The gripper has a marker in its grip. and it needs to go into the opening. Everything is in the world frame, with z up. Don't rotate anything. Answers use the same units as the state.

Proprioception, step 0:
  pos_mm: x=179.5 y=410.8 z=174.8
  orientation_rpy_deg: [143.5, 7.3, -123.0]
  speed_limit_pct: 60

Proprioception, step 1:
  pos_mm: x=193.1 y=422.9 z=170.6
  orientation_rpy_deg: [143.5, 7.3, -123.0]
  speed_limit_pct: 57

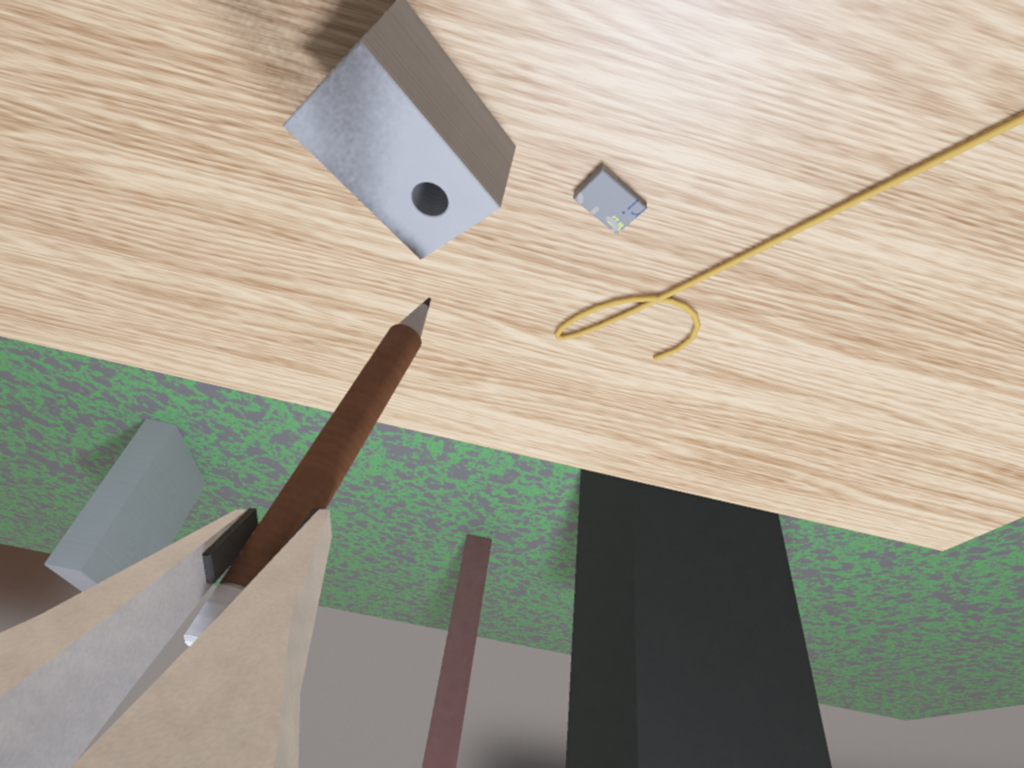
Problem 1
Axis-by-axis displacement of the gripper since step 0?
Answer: x=13.6 y=12.1 z=-4.2
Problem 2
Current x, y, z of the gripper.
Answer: x=193.1 y=422.9 z=170.6
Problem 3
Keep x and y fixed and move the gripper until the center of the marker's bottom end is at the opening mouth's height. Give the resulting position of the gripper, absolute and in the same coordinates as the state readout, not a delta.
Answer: x=193.1 y=422.9 z=155.5
